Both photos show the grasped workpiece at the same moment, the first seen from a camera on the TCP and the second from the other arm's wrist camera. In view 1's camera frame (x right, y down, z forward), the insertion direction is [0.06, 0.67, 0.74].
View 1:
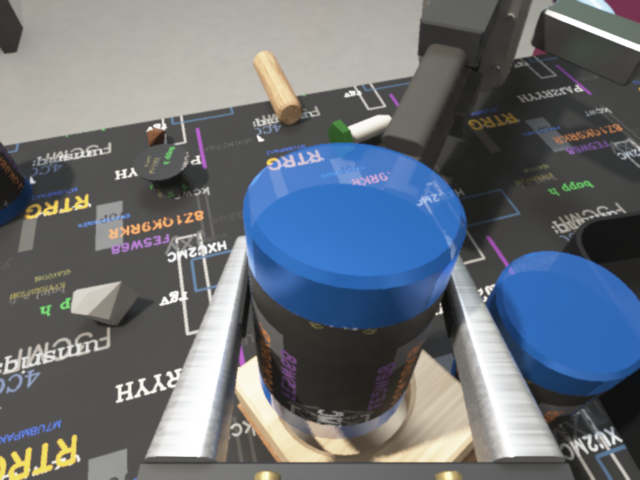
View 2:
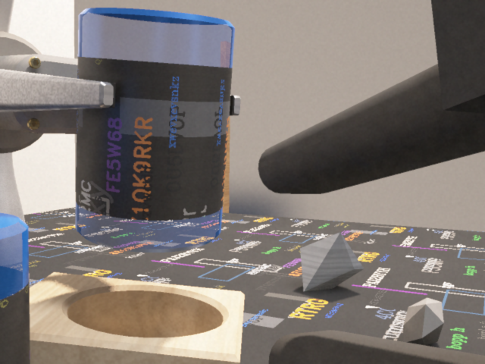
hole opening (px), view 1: (343, 381)
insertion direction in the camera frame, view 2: [-0.10, 0.99, 0.07]
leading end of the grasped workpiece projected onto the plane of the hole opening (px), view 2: (143, 301)
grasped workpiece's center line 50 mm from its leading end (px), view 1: (344, 279)

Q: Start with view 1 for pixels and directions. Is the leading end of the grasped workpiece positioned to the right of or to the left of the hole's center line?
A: left

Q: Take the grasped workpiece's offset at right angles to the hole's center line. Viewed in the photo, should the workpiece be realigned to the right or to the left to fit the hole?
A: Right
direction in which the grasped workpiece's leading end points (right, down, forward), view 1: [-0.05, 0.71, 0.70]

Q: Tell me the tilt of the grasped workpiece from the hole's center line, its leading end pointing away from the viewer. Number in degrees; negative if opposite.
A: -4

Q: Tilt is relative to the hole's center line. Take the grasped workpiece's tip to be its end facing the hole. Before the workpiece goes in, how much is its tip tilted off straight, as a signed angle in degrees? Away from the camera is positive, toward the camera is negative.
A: -4°
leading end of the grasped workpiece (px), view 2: (149, 230)
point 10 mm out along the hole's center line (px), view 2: (149, 281)
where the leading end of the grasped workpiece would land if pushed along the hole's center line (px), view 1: (335, 397)
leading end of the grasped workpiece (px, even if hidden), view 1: (333, 366)
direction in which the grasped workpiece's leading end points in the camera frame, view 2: [-0.07, 0.98, 0.19]

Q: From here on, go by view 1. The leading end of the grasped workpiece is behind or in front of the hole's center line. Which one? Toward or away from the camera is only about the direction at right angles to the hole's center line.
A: in front

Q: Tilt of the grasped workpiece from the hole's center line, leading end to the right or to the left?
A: left
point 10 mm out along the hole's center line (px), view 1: (342, 371)
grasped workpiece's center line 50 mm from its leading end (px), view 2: (155, 101)
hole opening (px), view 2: (147, 307)

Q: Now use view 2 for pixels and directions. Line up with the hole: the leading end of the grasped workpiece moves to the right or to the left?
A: right

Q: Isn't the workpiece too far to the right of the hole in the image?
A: No
